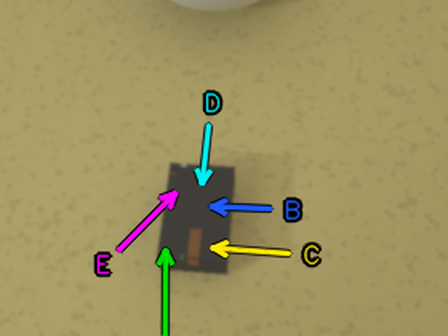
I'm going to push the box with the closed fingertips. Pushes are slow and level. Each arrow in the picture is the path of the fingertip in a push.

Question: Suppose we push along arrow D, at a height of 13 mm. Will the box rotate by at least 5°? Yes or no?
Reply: No
